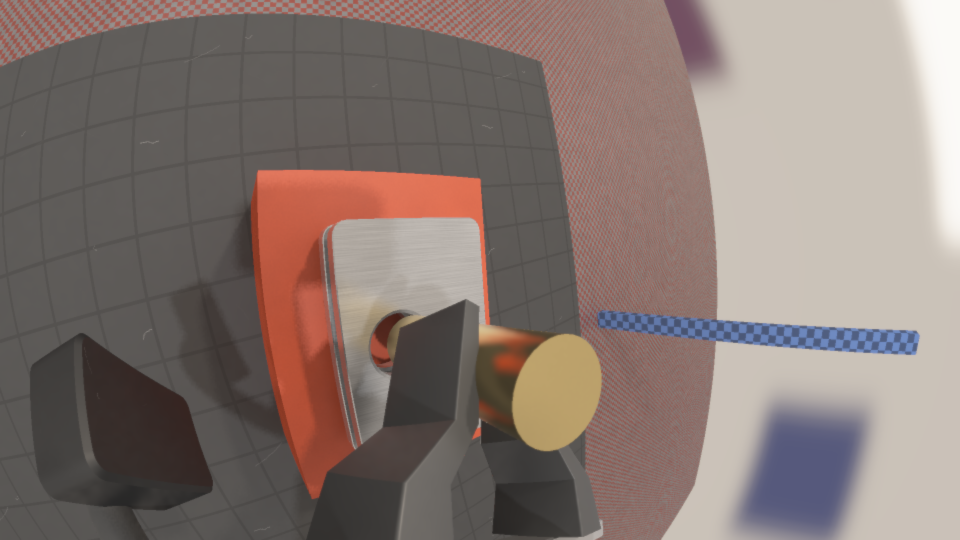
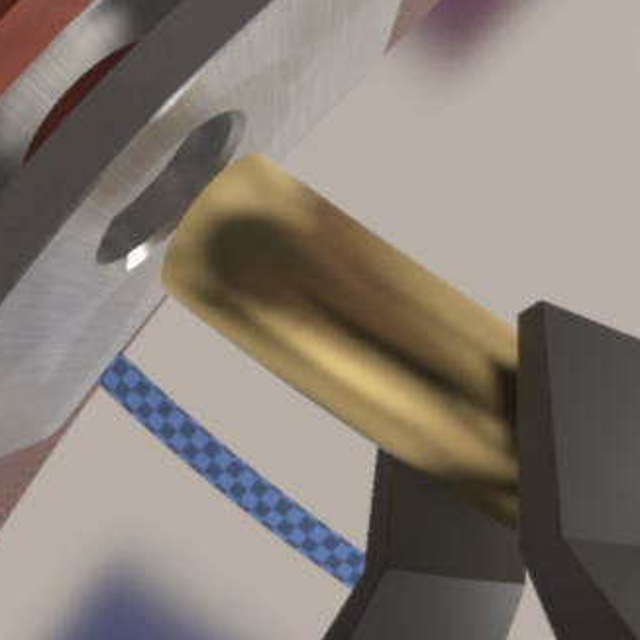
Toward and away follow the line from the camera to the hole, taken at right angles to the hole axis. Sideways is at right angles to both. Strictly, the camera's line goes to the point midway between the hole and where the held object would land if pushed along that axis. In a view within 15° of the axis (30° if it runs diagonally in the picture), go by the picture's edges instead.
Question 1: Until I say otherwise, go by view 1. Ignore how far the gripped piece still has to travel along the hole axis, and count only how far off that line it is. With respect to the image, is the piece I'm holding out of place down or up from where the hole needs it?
up
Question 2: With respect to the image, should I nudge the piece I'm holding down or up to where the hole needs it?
down
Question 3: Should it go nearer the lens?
Yes
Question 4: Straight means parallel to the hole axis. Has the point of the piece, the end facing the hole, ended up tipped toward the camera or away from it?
Away from it
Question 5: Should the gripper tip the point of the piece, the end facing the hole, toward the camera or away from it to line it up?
Toward the camera
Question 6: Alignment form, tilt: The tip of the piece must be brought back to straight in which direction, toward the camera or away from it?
The tip must be brought back 10.4° toward the camera.
